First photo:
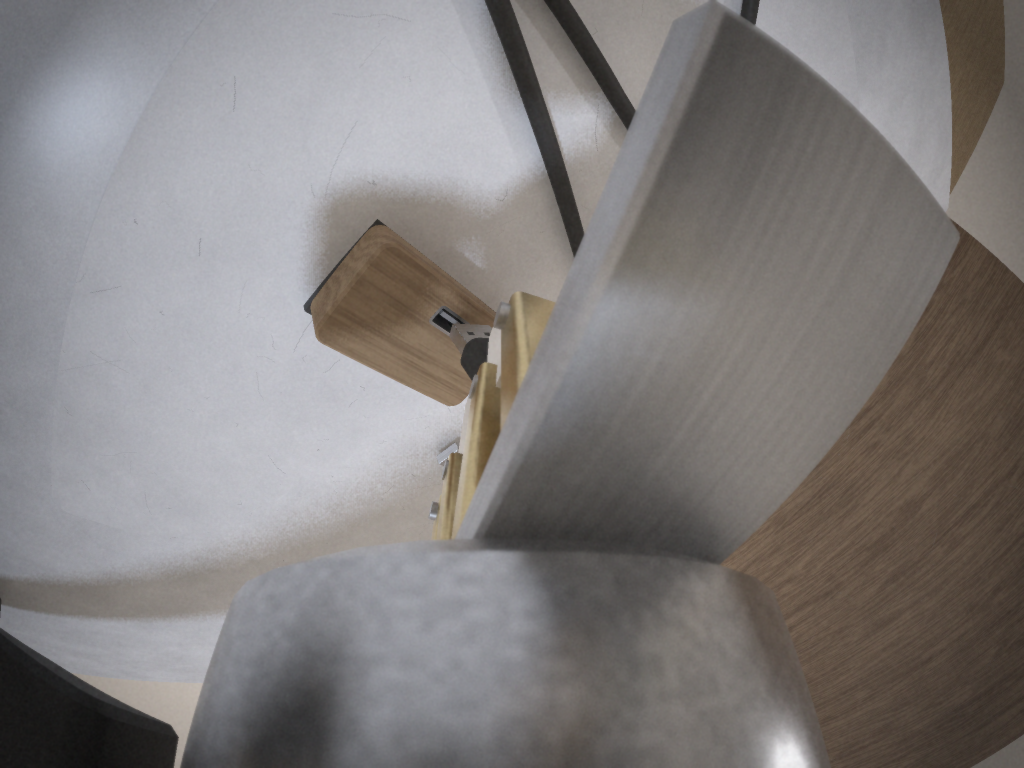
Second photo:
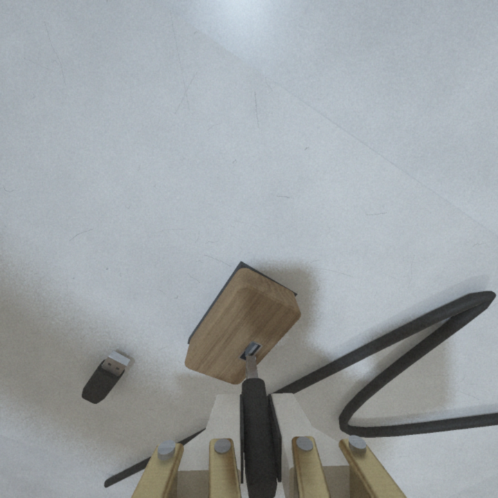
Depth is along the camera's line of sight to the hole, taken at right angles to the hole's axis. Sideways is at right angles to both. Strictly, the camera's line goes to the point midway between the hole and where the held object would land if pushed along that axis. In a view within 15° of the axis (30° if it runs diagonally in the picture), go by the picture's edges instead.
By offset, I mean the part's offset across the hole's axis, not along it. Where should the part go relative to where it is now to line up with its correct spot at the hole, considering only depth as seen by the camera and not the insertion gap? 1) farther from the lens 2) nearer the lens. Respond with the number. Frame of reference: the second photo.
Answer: 2
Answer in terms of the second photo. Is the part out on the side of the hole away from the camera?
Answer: Yes
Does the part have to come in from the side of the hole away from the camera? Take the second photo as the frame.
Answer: Yes
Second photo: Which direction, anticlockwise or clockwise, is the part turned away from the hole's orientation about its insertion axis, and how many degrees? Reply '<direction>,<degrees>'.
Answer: anticlockwise,30
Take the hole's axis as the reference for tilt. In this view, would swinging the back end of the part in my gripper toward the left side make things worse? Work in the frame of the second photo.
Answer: No
